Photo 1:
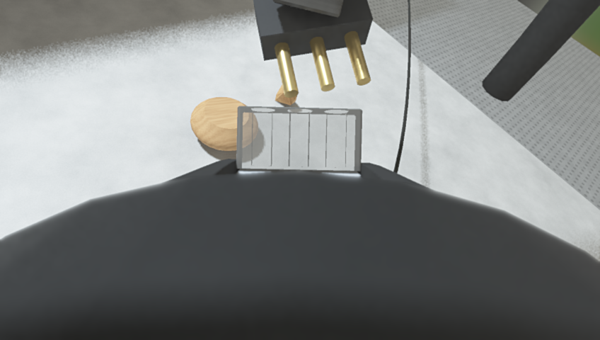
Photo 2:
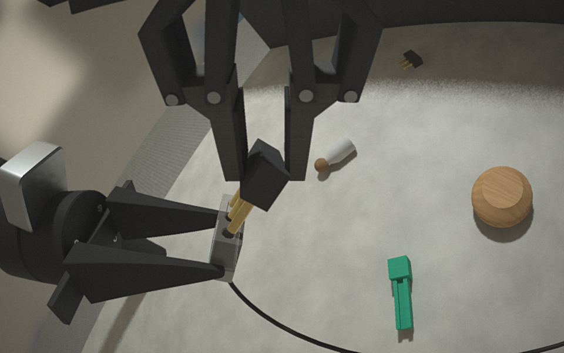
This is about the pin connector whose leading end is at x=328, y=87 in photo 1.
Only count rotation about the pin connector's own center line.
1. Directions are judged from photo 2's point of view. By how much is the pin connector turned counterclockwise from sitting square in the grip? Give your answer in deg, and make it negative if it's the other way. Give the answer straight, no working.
+9
